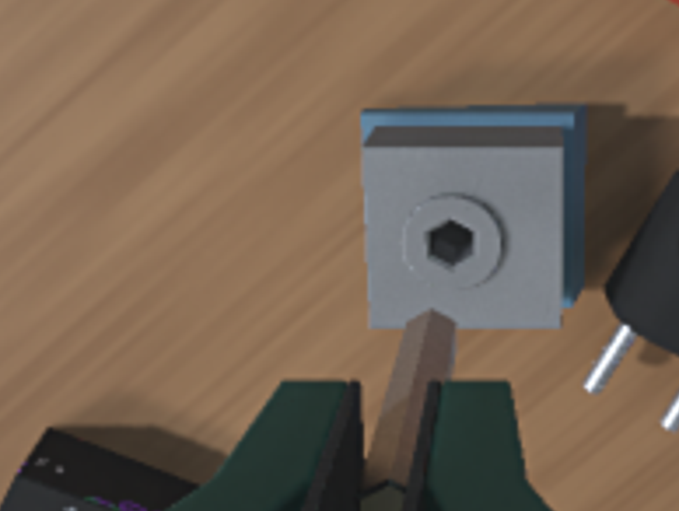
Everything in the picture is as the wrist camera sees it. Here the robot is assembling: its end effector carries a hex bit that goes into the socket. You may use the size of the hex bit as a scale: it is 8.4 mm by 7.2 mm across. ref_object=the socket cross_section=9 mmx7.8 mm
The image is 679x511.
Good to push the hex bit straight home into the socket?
Yes. It's lined up and straight, so slide it straight in.
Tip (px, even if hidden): (432, 333)
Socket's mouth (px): (452, 244)
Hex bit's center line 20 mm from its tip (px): (416, 403)
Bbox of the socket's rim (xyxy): [430, 222, 473, 266]
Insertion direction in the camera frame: [0.00, -0.26, 0.97]
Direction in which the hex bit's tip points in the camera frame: [0.00, -0.26, 0.97]
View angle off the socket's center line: 22°
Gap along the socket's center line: 36 mm
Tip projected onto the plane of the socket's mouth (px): (451, 244)
